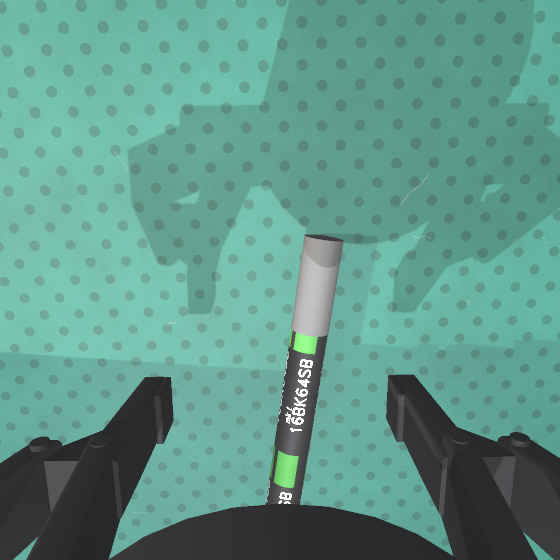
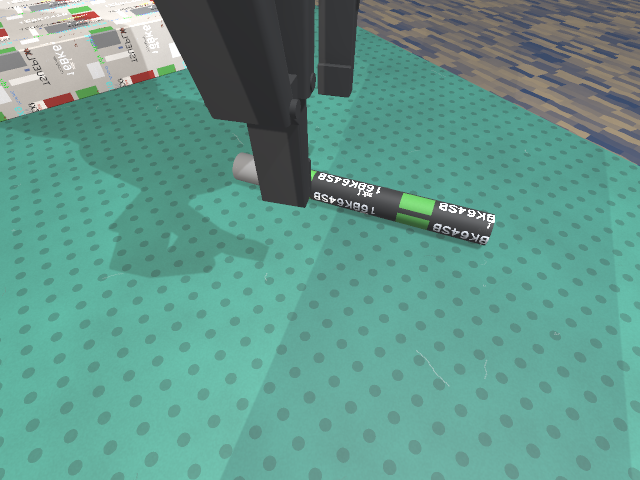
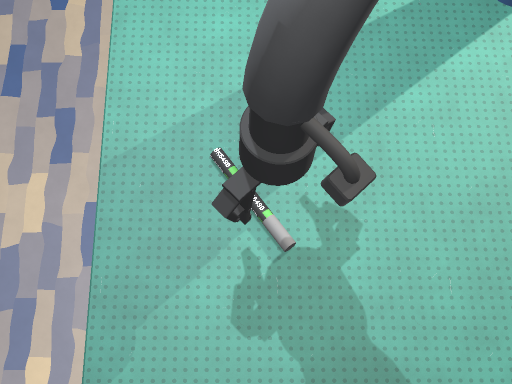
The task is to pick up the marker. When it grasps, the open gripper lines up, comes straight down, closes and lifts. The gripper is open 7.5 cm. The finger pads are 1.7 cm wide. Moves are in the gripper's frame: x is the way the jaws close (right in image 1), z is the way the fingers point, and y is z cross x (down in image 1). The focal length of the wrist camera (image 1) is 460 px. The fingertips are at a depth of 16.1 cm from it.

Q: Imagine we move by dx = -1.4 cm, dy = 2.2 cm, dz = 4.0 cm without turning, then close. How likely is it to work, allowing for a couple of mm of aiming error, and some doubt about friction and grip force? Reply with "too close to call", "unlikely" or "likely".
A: too close to call

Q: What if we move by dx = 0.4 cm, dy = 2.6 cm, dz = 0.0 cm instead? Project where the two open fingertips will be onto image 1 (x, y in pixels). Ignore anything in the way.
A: [188, 465] and [395, 463]
